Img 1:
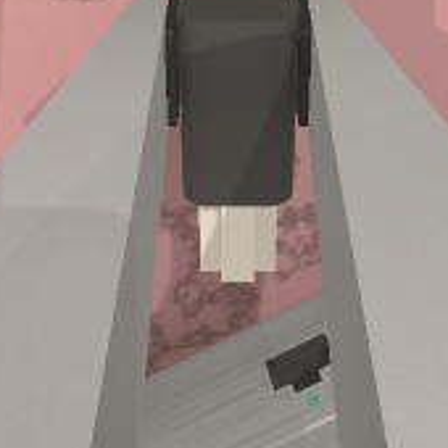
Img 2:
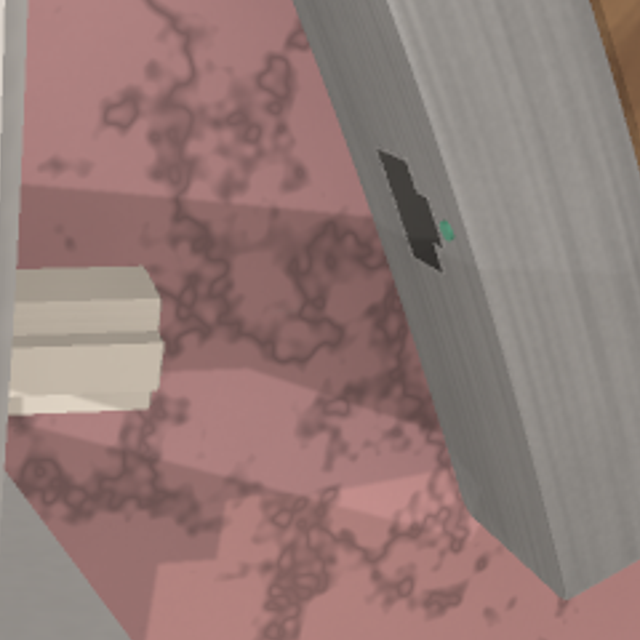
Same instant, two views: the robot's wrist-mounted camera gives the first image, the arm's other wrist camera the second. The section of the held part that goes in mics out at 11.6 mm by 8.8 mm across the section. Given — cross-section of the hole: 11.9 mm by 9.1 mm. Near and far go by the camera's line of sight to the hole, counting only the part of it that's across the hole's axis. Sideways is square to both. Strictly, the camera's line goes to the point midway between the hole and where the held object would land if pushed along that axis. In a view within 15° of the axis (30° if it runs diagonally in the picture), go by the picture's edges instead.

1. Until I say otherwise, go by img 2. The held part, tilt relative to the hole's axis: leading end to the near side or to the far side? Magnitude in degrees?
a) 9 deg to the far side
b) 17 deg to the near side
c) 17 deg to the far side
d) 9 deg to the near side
a
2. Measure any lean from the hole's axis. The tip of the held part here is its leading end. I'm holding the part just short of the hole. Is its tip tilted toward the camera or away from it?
Away from the camera.
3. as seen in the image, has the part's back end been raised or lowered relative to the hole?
it's been raised.
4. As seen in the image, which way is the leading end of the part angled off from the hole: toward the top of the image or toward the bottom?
bottom
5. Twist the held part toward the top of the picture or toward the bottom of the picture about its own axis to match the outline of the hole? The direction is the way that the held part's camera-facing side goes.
Up
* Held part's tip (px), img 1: (237, 258)
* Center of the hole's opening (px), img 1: (299, 361)
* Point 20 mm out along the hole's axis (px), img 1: (255, 290)
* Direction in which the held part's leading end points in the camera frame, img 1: [0.00, 0.88, 0.47]
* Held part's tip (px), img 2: (148, 337)
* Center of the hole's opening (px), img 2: (410, 210)
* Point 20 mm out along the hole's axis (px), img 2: (231, 298)
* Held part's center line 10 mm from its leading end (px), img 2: (43, 341)
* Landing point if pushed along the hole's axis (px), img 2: (412, 207)
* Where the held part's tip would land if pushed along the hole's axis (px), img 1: (303, 364)
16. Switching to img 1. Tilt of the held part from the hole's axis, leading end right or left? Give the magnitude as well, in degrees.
24 deg left
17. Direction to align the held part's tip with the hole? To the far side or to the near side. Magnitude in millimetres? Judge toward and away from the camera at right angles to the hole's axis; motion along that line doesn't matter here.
0.9 mm to the far side
